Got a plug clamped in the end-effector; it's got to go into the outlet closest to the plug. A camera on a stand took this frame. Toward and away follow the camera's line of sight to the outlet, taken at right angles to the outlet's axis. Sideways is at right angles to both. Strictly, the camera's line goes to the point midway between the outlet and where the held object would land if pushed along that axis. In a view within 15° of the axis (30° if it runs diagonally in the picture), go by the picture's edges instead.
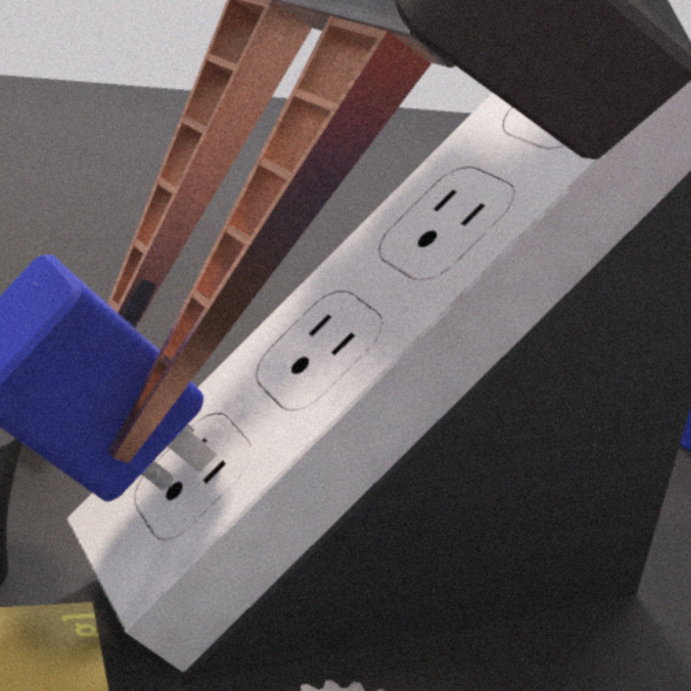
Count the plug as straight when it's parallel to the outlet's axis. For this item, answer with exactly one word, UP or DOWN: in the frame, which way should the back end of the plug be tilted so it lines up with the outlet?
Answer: UP
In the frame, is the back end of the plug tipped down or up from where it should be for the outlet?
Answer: down
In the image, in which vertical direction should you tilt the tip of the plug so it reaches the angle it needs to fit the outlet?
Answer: Down
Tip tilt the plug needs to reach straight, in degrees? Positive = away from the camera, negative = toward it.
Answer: -5°
